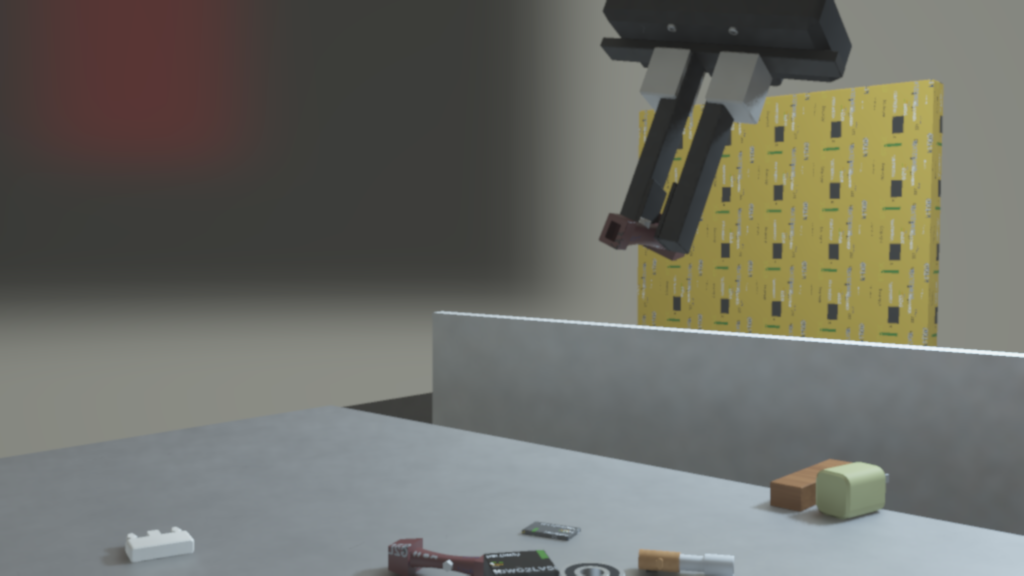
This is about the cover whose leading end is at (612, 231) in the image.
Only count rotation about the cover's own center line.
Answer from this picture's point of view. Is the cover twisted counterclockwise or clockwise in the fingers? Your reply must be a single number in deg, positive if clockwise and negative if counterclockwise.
14

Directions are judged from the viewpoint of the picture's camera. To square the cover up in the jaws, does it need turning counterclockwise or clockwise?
counterclockwise
